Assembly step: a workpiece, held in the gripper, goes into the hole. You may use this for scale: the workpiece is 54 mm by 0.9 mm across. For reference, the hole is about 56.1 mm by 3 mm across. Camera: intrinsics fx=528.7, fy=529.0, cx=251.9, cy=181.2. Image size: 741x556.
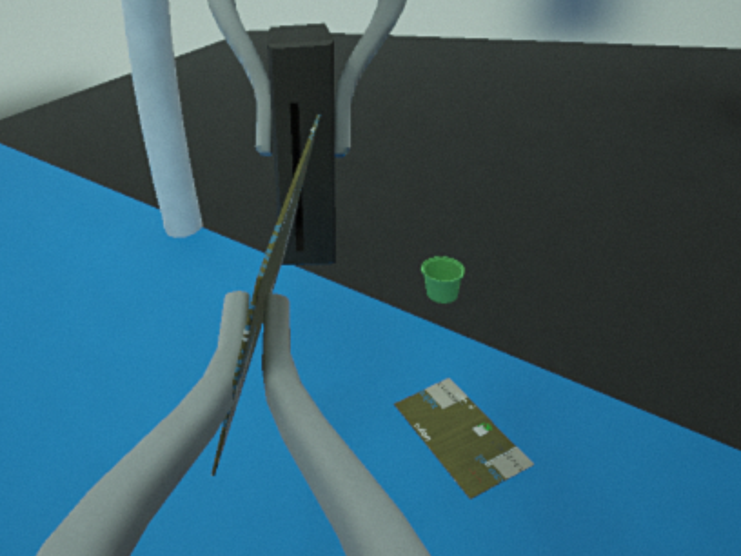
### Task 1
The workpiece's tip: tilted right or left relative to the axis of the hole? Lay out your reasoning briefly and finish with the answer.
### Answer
Tip at (299, 189)
50 mm back along its center line: (270, 278)
If it were straight, that would be at (306, 276)
The difference has a component of 35.9 px left
At about 4.05 px/mm, that's 35.9 / 4.05 = 8.9 mm
Its back end leans asin(8.9 / 50) = 10° that way, so its tip points right
So: Right

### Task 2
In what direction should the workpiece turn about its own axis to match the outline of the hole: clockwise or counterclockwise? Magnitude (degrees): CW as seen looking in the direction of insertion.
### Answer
15° counterclockwise

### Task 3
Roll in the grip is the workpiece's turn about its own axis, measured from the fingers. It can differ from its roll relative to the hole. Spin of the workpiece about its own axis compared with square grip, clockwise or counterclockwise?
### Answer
Clockwise

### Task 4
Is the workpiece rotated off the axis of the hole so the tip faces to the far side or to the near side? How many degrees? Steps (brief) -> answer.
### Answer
Tip at (299, 189)
50 mm back along its center line: (270, 278)
If it were straight, that would be at (306, 276)
The difference has a component of 1.5 px to the far side
At about 3.39 px/mm, that's 1.5 / 3.39 = 0.4 mm
Its back end leans asin(0.4 / 50) = 0° that way
So: 0°
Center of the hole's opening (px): (297, 181)
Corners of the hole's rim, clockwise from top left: (289, 102), (299, 102), (304, 251), (296, 251)
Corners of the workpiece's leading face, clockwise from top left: (316, 117), (319, 118), (285, 252), (282, 251)
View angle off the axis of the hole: 24°
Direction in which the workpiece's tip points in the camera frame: [0.23, -0.43, 0.88]
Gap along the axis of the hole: 7.1 mm
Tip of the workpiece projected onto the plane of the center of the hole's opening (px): (299, 180)
